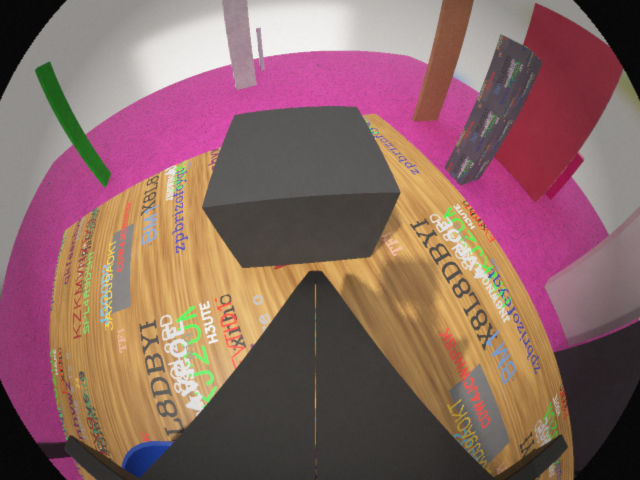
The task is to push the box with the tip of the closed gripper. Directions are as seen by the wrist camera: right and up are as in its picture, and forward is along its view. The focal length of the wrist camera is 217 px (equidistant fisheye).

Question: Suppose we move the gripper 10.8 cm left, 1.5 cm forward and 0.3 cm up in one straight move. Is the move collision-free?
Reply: Yes

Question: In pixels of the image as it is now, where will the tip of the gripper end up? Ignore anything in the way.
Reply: [158, 260]

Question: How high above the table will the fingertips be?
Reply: 4.8 cm
